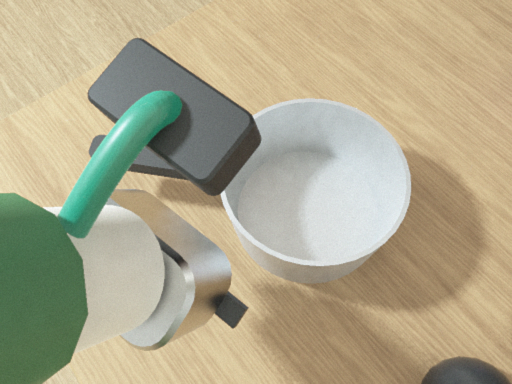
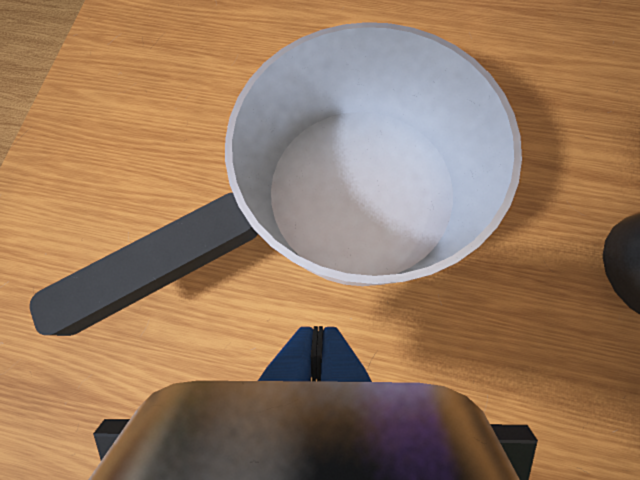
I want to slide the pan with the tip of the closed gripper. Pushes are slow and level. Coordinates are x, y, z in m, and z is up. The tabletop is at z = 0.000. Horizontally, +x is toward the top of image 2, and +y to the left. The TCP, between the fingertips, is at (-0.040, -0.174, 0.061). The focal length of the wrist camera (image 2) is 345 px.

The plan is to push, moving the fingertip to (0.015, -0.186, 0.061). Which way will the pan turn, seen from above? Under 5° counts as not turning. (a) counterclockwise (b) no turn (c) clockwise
b

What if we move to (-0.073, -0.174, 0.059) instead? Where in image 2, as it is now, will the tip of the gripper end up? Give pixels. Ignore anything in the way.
(318, 423)

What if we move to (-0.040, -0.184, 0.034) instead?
(342, 338)
